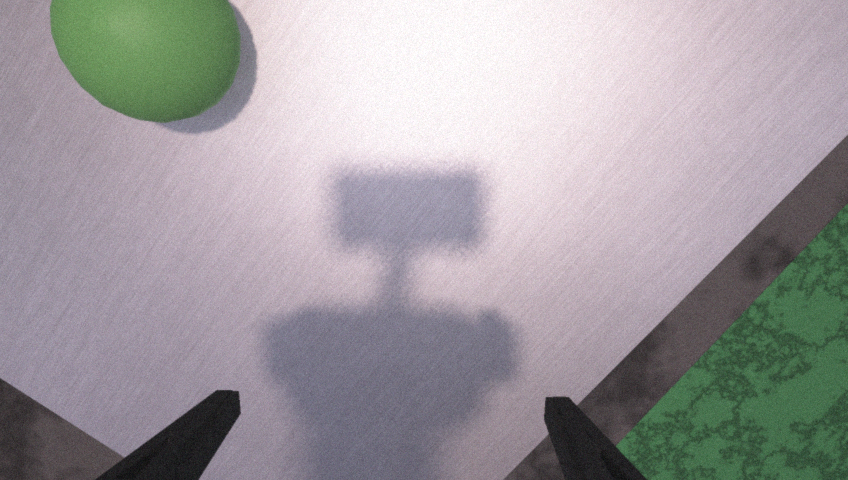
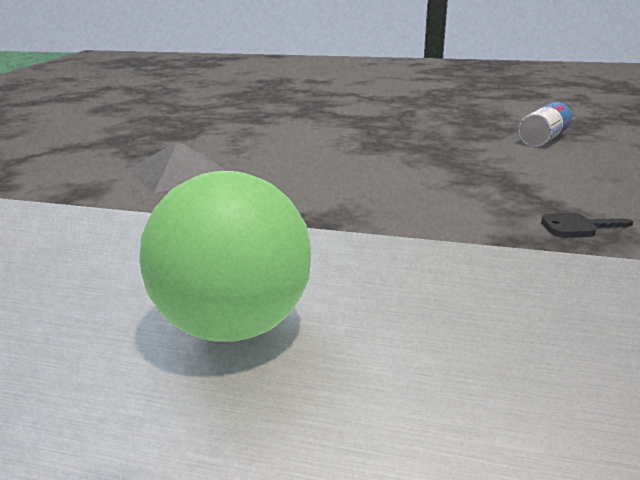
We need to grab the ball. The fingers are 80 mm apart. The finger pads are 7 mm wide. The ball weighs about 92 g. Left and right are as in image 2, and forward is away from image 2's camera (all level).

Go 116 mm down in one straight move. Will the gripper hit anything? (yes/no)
no
